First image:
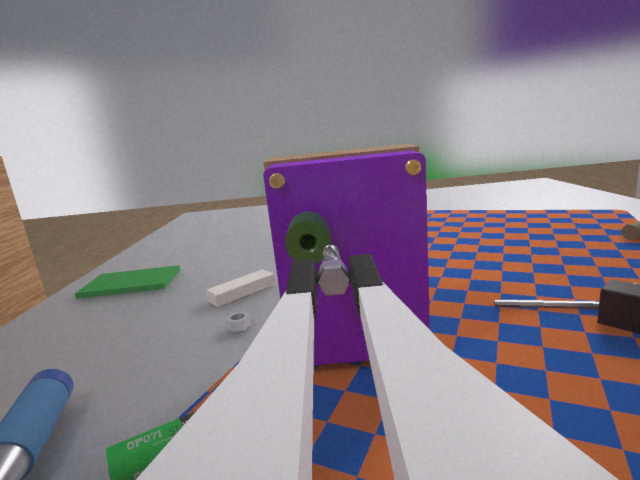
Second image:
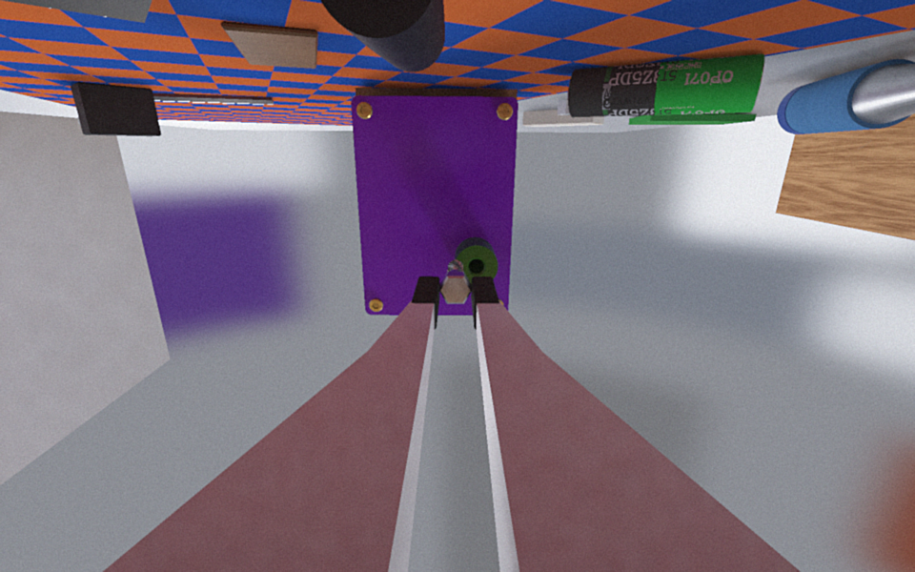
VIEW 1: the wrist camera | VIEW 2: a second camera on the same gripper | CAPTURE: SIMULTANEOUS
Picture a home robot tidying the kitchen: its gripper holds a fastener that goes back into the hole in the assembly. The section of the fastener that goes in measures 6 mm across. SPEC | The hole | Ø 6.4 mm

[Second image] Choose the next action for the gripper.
Move the fastener 8.2 mm to the right and 2.9 mm away from the viewer. Then guide it straight in.
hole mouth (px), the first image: (308, 242)
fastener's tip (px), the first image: (330, 252)
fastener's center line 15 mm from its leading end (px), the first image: (332, 266)
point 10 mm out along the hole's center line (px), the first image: (307, 250)
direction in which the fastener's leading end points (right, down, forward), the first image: [0.00, -0.28, 0.96]
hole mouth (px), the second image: (476, 266)
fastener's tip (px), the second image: (455, 266)
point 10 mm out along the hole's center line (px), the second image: (477, 273)
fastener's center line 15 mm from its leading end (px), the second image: (455, 278)
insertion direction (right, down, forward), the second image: [0.00, -0.31, 0.95]
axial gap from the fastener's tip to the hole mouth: 7.9 mm
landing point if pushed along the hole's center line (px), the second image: (455, 261)
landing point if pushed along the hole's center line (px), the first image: (330, 246)
